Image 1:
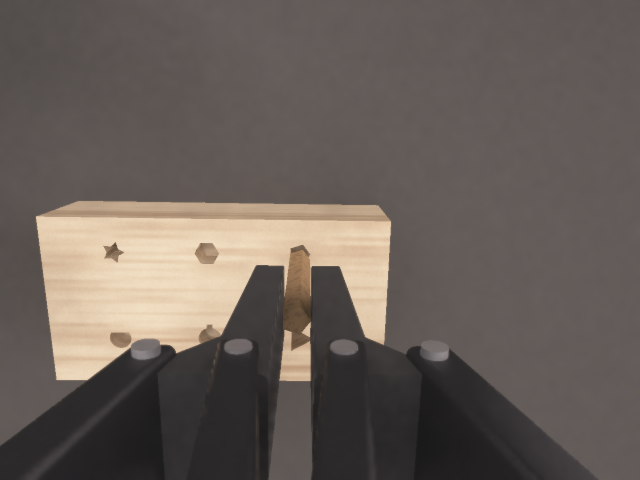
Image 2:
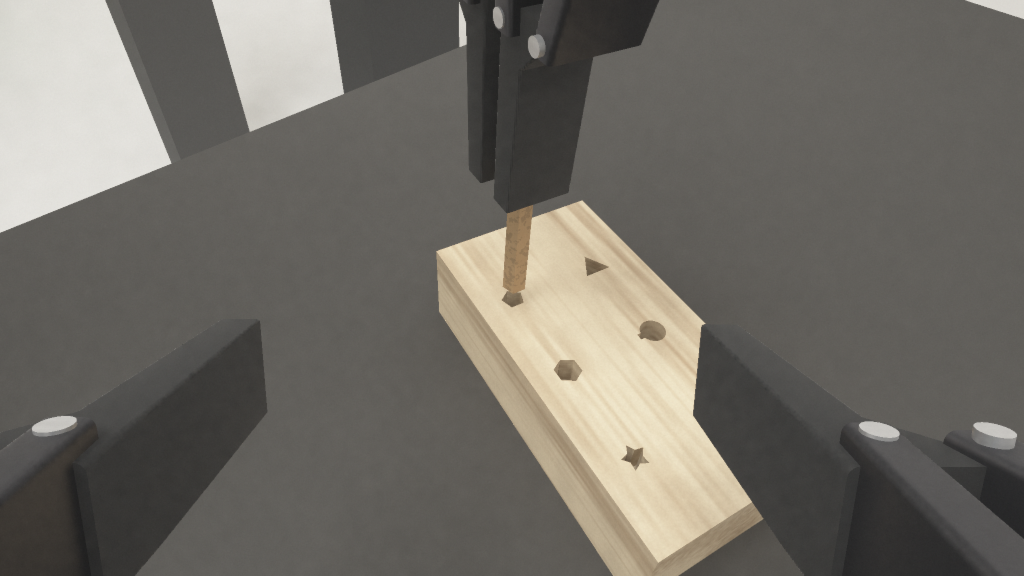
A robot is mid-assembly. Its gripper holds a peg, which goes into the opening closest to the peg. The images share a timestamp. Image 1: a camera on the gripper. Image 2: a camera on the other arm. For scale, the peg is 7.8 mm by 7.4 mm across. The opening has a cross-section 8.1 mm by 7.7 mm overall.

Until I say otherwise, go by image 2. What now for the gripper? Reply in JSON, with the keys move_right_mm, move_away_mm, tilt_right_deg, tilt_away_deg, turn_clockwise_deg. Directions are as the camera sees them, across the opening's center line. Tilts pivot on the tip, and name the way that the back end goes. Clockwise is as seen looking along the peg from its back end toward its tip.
{"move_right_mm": 0.0, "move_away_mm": 0.0, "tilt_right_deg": 0, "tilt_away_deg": 0, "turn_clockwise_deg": 0}
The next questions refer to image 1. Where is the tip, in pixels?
(299, 259)
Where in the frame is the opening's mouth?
(299, 254)
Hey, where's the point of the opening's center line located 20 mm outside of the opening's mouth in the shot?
(298, 270)
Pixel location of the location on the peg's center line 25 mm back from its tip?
(297, 281)
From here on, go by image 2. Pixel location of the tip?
(514, 285)
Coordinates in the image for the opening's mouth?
(512, 298)
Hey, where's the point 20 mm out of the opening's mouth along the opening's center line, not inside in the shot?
(516, 258)
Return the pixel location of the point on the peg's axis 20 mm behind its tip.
(517, 243)
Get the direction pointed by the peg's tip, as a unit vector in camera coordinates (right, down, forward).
[-0.05, 0.68, 0.73]
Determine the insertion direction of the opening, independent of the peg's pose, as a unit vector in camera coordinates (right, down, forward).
[-0.05, 0.68, 0.73]
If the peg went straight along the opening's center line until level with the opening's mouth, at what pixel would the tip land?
(513, 298)
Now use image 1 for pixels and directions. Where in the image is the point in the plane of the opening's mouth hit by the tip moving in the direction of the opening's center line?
(299, 254)
